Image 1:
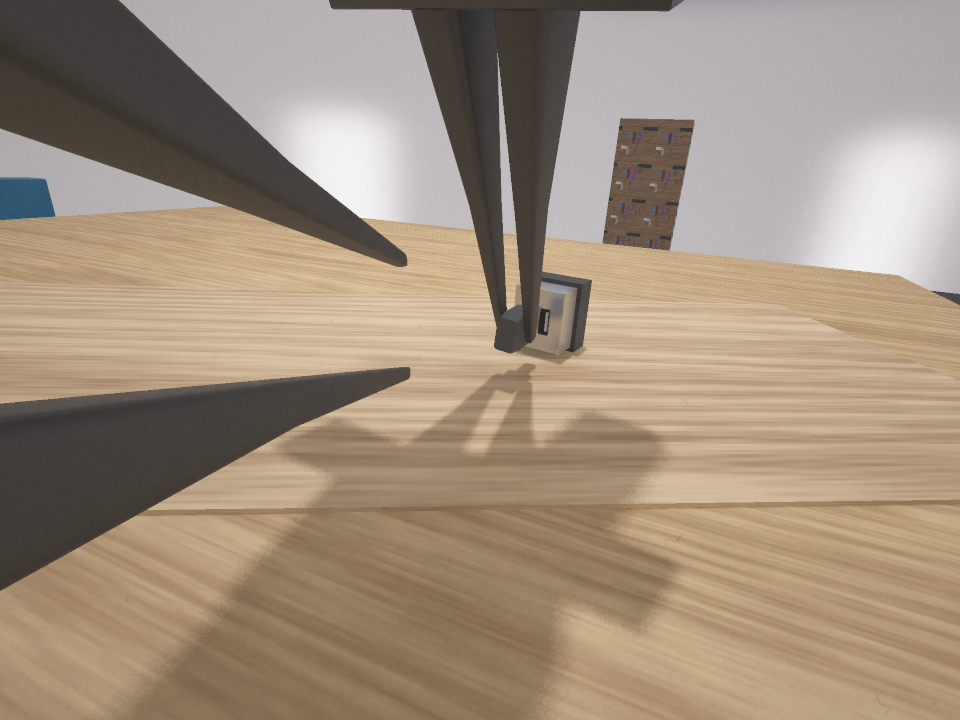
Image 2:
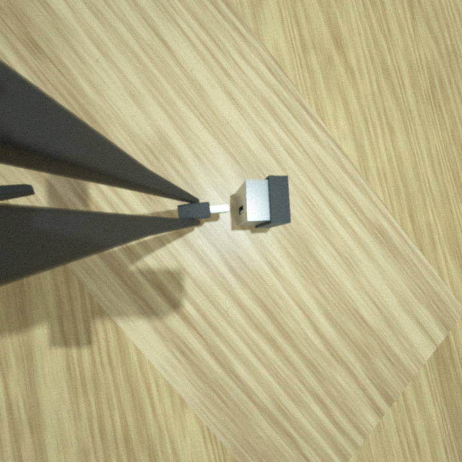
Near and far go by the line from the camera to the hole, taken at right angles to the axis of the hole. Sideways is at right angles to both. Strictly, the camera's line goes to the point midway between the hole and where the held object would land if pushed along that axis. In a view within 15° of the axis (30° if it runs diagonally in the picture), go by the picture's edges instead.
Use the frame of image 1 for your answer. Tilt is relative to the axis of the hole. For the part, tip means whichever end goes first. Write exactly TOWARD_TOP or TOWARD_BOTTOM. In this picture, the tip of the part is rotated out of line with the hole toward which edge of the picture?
TOWARD_TOP
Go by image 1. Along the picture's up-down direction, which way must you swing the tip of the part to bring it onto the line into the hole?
Downward
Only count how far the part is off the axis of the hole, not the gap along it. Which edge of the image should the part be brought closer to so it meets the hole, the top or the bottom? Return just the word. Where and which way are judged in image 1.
bottom
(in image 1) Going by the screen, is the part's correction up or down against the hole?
The correction is down on the screen.
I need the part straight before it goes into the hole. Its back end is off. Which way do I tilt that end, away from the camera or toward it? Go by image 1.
Away from the camera.
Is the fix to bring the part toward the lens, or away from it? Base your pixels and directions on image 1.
Away from the lens, 3 mm.
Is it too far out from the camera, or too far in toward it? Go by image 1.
Too far in toward the camera, 3 mm.
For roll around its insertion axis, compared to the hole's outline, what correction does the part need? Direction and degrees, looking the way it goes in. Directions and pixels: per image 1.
Counterclockwise 5°
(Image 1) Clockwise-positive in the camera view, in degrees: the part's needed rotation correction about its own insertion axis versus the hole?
-5°
